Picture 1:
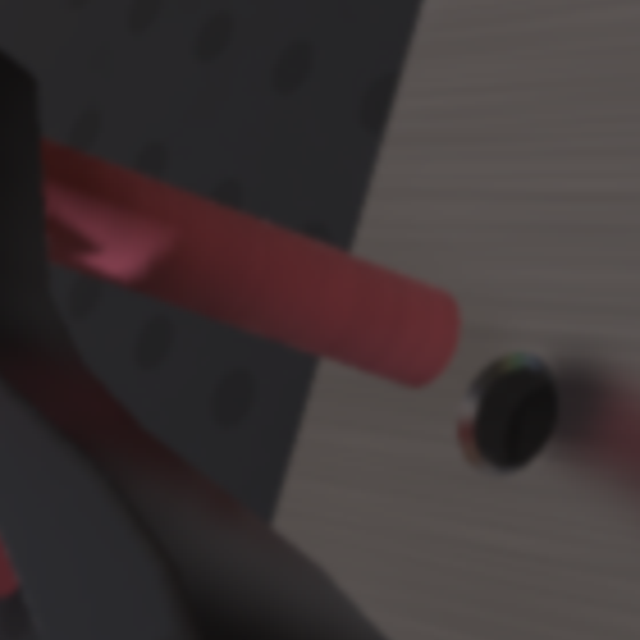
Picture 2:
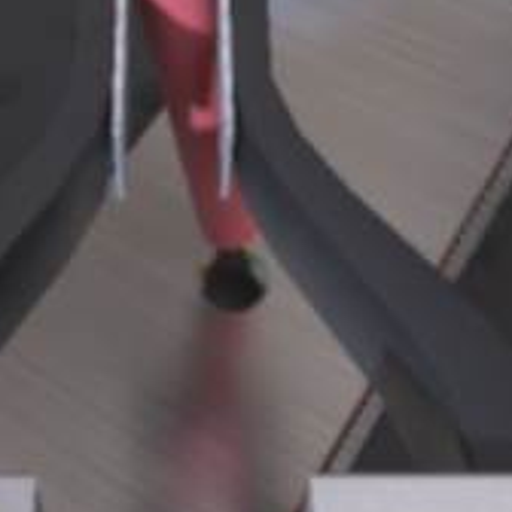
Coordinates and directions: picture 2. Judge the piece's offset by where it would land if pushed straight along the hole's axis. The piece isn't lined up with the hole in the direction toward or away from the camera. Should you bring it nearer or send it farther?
Nearer
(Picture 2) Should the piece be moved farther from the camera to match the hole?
No
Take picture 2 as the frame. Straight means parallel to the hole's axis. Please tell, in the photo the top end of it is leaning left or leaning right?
left
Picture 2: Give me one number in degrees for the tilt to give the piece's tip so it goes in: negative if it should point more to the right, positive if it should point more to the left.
+6°
